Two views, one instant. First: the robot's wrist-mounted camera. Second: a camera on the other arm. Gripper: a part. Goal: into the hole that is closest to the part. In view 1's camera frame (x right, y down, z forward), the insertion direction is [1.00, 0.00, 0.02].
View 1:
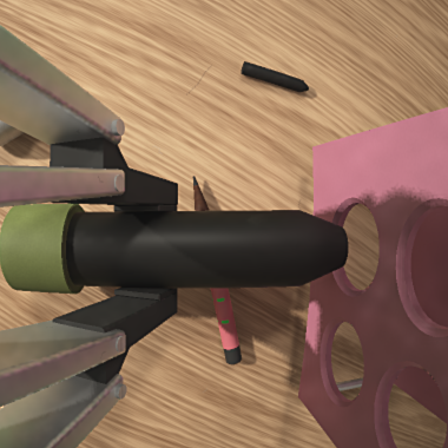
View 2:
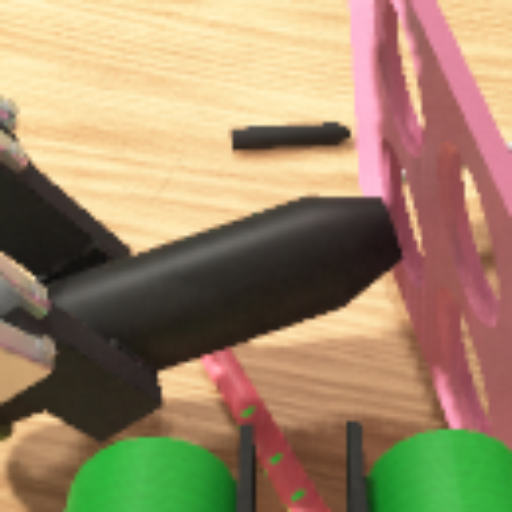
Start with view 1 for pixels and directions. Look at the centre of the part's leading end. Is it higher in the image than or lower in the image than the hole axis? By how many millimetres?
Higher, 0.3 mm
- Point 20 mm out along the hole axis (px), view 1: (305, 249)
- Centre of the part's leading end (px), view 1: (340, 246)
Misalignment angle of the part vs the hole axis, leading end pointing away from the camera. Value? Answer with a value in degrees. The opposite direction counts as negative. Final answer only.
-8
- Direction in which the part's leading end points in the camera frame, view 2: [0.94, -0.32, 0.09]
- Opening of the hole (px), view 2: (400, 213)
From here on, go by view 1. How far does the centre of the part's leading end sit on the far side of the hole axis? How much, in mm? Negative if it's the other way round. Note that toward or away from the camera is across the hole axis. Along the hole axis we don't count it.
4.5
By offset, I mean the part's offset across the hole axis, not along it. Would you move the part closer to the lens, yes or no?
Yes
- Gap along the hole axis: 2.4 mm
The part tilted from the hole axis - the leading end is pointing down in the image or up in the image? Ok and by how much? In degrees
0°
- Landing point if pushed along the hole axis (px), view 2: (401, 226)
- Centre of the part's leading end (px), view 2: (392, 228)
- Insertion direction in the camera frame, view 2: [0.96, -0.22, 0.18]
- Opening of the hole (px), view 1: (351, 247)
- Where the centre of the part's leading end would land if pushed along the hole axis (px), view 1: (345, 246)
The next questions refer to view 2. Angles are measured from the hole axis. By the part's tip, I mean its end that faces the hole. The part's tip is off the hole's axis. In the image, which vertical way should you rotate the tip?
Down
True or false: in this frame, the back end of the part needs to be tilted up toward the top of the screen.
True
